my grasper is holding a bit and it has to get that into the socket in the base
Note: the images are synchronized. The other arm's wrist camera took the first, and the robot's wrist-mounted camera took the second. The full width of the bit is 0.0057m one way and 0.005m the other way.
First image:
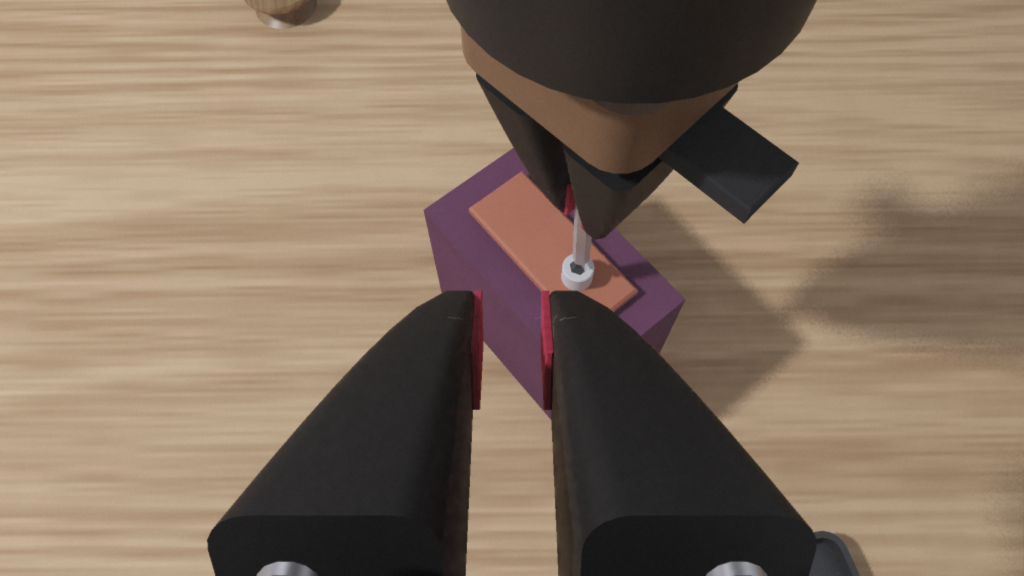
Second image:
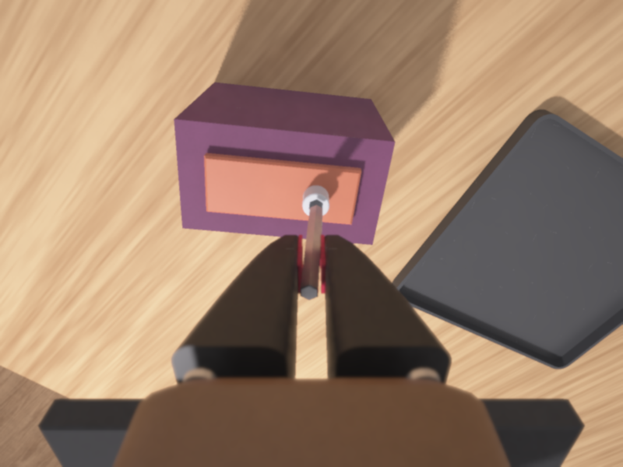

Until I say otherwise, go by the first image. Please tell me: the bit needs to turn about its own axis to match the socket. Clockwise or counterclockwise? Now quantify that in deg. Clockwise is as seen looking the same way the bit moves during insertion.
clockwise, 6°
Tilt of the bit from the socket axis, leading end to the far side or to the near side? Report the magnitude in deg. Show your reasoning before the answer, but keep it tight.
If it were straight, the bit would be seen about 27° from end-on
It's seen about 28° from end-on
Its back end leans 28 - 27 = 1° to the far side, so its leading end points to the near side
Final answer: near side, 1°
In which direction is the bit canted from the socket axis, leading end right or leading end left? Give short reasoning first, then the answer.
Leading end at (581, 258)
10 mm back along its center line: (582, 243)
If it were straight, that would be at (583, 244)
The difference has a component of 1.4 px left
At about 3.18 px/mm, that's 1.4 / 3.18 = 0.4 mm
Its back end leans asin(0.4 / 10) = 2° that way, so its leading end points right
Final answer: right
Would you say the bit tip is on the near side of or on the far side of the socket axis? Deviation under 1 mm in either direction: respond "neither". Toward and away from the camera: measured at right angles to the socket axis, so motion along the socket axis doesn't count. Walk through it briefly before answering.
The first image: leading end at (581, 258), socket at (578, 266)
The second image: leading end at (316, 211), socket at (316, 206)
Let g be the gap along the axis, d the offset away from the first image's camera, and s the offset to the right in the first image
s ≈ 0.4 mm
In the first image it looks 2.7 mm out along the axis: 0.44 g + 0.9 d = 2.7
In the second image it looks 1.9 mm out along the axis: 0.46 g - 0.74 d - 0.49 s = 1.9
Solving: g = 5.3 mm, d = 0.4 mm
Final answer: neither
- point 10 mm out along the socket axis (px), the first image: (580, 253)
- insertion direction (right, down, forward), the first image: [0.01, 0.41, 0.91]
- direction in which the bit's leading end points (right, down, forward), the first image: [0.05, 0.44, 0.90]
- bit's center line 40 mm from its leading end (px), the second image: (310, 275)
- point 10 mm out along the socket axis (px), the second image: (316, 218)
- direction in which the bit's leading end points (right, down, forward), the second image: [0.05, -0.52, 0.85]
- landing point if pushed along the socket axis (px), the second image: (316, 204)
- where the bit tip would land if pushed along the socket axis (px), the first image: (579, 265)
